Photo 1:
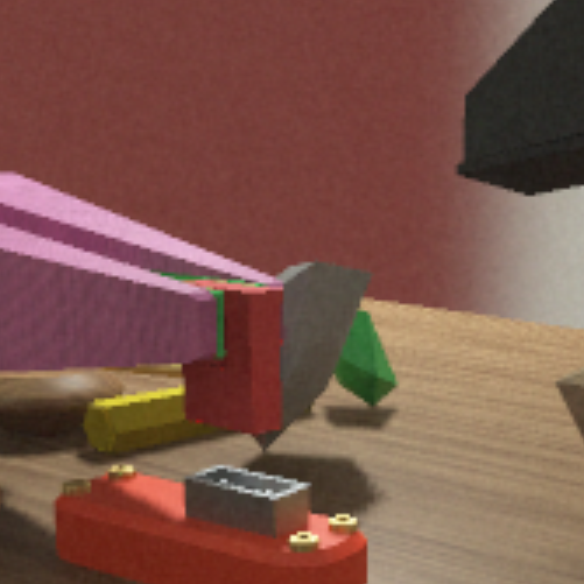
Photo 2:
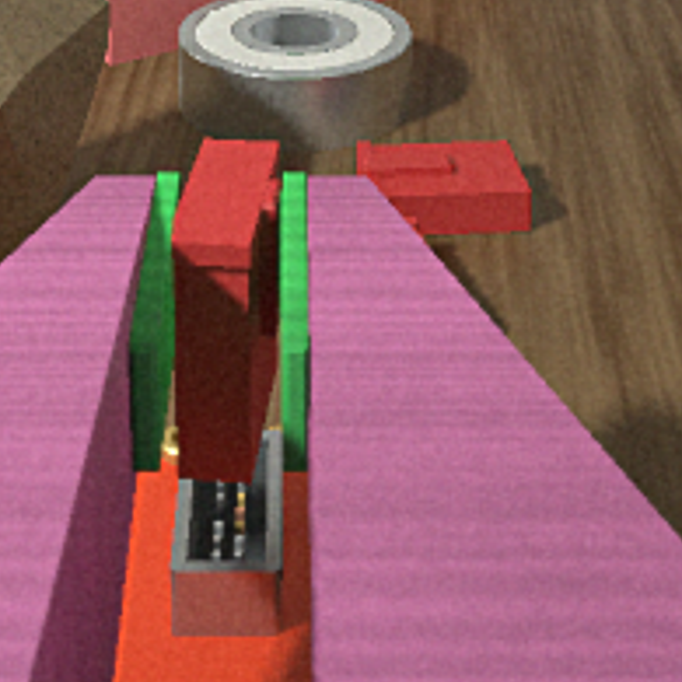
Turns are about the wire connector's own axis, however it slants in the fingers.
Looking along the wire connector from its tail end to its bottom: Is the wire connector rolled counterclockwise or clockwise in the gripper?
Clockwise

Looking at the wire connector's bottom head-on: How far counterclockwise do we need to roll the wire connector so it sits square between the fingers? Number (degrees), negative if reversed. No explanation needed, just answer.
-7

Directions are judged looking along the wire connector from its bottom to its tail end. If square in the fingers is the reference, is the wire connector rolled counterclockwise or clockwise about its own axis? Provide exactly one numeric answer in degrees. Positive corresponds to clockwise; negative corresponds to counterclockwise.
-7
